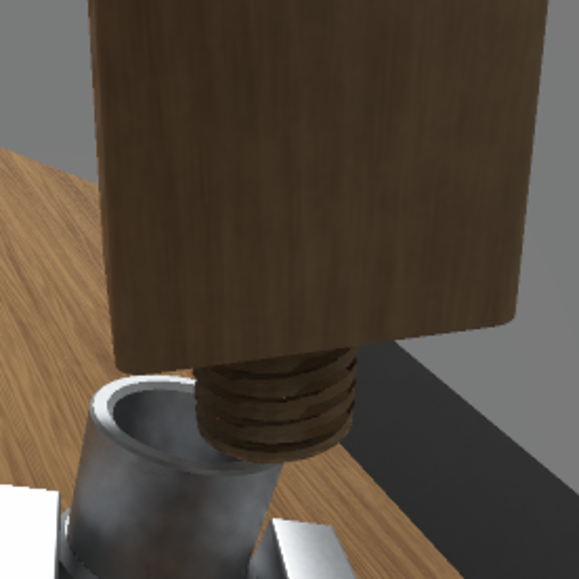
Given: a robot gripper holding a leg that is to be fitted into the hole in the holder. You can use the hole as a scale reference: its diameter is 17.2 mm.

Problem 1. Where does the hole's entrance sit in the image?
(189, 418)

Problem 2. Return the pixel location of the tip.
(272, 422)

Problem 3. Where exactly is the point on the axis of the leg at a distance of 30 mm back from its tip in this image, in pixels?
(274, 113)

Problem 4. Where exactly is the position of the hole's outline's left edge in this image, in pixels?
(116, 398)

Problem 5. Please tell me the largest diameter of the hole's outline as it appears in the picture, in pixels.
155 px

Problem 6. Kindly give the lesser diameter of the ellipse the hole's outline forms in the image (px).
67 px

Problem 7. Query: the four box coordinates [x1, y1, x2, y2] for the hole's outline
[114, 383, 265, 458]

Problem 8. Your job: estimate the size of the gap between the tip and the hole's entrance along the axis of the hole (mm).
4 mm

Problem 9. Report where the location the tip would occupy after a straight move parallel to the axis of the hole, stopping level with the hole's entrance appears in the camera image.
(262, 452)

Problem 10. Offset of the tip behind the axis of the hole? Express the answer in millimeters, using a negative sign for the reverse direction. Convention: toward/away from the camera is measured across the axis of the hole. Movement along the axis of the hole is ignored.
-3

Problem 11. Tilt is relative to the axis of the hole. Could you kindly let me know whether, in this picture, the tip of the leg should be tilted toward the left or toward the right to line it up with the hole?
The tip should be tilted toward the left.

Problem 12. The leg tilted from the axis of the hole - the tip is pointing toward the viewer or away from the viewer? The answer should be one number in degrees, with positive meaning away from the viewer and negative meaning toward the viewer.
+10

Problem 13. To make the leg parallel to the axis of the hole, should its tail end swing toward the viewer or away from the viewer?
Away
